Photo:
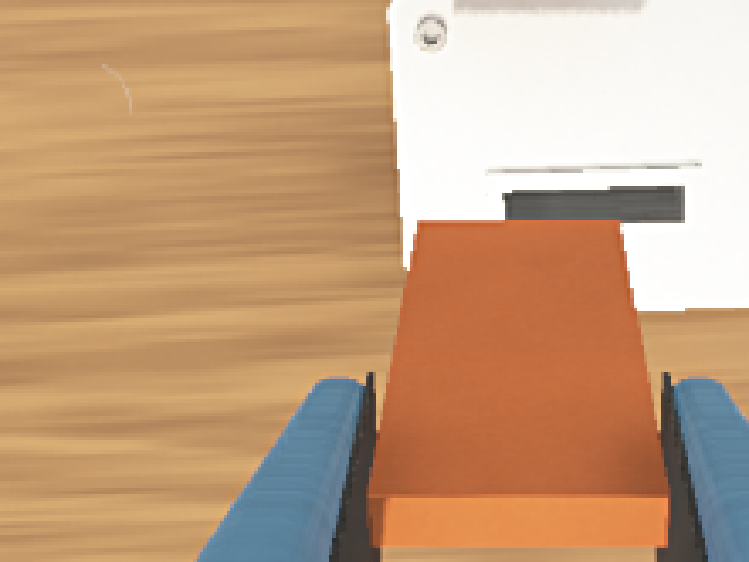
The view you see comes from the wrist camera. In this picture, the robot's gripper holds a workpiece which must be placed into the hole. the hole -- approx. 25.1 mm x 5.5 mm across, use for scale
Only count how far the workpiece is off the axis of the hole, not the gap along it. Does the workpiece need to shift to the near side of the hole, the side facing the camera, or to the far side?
far
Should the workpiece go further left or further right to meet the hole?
right
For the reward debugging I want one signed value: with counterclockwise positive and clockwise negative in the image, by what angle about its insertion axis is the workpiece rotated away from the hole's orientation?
-2°
